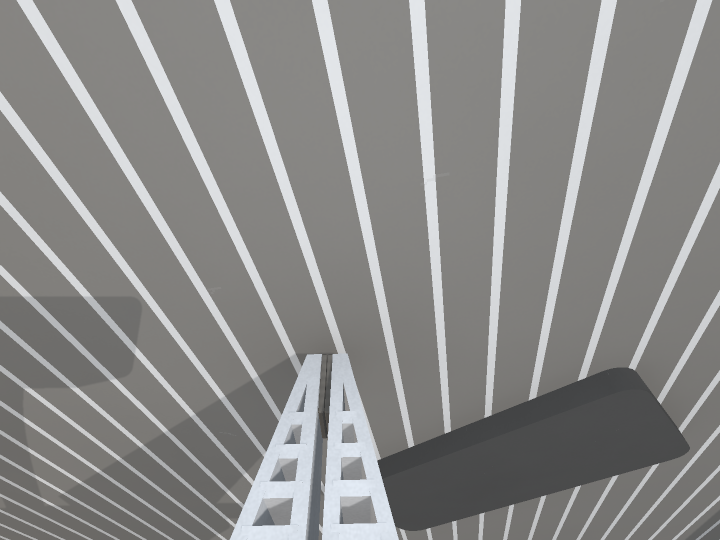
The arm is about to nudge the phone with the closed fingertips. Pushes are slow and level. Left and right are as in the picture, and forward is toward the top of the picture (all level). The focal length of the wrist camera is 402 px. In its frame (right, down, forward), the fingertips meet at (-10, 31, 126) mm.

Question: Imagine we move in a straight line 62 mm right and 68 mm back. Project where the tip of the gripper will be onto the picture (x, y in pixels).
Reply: (483, 461)

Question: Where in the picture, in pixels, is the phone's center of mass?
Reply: (493, 468)

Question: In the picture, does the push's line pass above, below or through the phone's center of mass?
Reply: Through it

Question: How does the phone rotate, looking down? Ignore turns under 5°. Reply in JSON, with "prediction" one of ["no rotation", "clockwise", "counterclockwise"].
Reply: {"prediction": "no rotation"}
